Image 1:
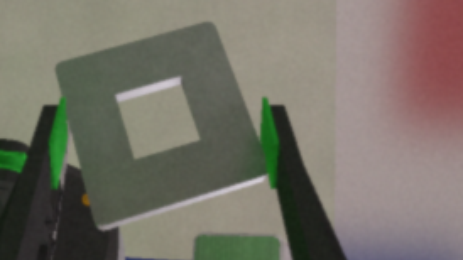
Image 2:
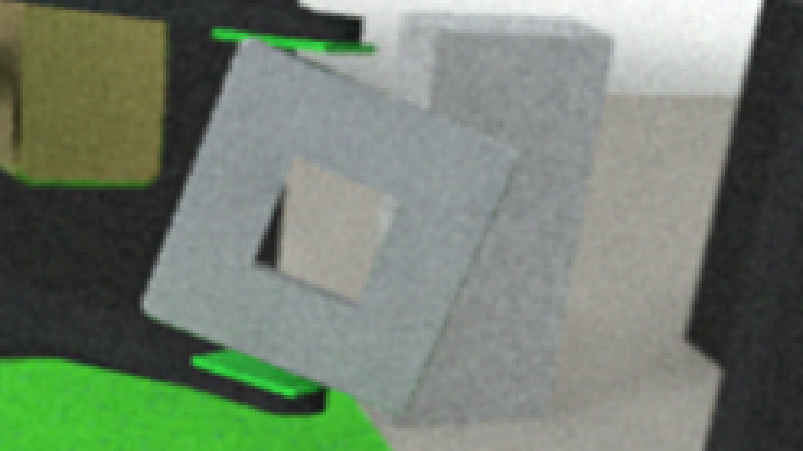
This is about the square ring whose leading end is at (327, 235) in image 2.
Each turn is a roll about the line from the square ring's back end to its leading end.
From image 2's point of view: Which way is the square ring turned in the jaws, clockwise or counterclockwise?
Clockwise
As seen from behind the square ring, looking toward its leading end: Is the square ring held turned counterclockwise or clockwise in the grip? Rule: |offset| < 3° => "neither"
Counterclockwise
